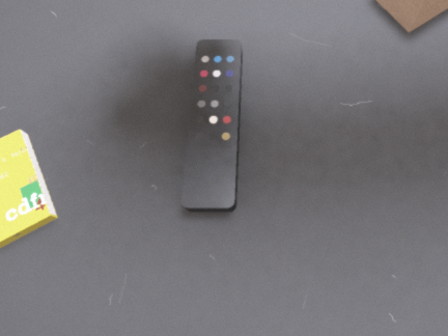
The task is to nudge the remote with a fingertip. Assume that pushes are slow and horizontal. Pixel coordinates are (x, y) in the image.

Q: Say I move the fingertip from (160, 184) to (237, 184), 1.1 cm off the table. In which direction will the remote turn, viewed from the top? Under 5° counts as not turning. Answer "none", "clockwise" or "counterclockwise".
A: counterclockwise
